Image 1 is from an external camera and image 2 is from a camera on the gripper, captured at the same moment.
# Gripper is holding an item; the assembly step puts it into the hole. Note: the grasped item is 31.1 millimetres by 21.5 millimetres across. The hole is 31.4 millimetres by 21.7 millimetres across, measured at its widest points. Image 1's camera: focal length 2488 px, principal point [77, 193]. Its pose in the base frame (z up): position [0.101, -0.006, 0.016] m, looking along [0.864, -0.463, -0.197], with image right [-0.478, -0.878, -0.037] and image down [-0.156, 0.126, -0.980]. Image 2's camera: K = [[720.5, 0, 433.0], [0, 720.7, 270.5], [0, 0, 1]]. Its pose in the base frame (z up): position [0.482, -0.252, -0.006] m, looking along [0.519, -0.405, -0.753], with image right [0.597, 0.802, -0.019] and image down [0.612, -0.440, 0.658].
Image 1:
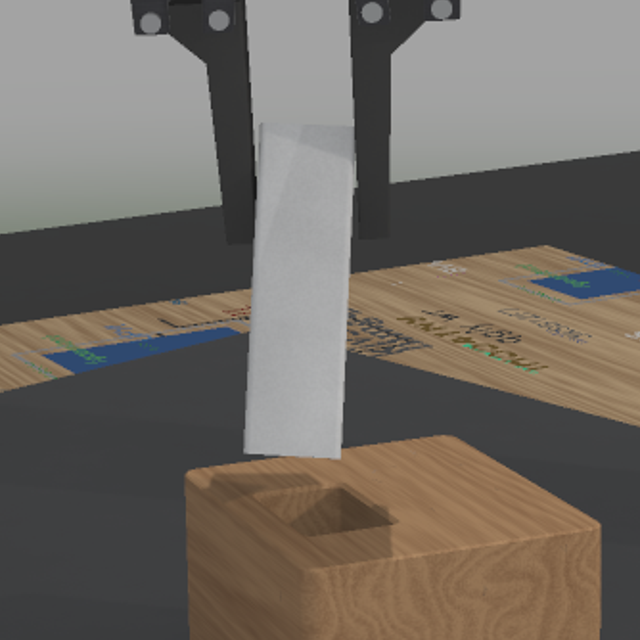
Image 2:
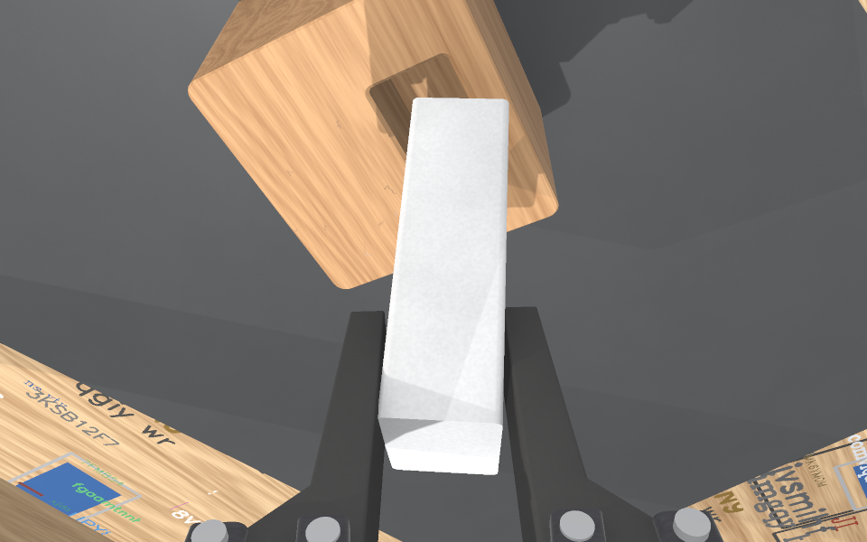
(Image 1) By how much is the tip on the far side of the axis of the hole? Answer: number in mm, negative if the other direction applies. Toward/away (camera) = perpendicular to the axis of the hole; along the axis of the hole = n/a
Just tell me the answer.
-2

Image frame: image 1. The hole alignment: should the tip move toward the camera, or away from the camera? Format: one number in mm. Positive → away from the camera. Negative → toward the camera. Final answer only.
+2

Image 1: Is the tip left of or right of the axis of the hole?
left

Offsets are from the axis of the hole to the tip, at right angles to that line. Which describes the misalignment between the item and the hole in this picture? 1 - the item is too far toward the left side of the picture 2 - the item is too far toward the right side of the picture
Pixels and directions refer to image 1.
1

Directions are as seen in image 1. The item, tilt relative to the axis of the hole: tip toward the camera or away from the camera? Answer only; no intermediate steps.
toward

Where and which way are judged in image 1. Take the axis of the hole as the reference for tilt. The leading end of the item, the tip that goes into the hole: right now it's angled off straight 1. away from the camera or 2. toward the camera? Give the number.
2

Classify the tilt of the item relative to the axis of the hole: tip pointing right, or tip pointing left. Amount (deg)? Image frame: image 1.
left, 4 degrees

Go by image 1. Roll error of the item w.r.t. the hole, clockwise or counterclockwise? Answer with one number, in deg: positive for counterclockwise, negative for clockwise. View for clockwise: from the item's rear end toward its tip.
-24

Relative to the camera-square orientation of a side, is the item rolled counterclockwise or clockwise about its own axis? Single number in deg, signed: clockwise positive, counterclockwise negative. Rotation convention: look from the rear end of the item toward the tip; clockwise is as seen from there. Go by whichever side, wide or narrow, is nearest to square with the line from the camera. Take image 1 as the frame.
+1
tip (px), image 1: [293, 456]
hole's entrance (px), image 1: [324, 508]
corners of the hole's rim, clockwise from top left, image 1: [254, 494], [340, 482], [397, 522], [307, 535]
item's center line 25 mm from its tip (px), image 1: [298, 346]
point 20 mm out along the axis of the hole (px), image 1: [323, 424]
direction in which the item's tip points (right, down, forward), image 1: [-0.06, 0.99, -0.10]
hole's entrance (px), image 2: [434, 125]
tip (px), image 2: [461, 145]
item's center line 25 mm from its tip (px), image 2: [455, 231]
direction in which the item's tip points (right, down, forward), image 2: [0.07, -0.85, 0.52]
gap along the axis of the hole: 13 mm
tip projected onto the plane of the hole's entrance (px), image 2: [460, 118]
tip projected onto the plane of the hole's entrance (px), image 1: [294, 510]
